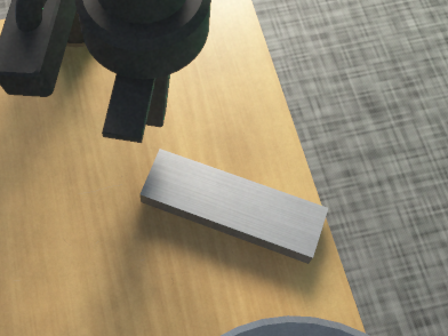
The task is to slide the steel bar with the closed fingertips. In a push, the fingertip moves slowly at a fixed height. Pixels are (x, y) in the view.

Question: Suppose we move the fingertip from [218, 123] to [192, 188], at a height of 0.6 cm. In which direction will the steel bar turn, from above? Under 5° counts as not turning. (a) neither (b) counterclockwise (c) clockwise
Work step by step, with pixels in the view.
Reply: In the view, it goes mostly down.
The center of mass is at [232, 205].
The push's line passes left of the center of mass.
Pushing down, left of the center of mass, turns it counterclockwise.
Answer: b
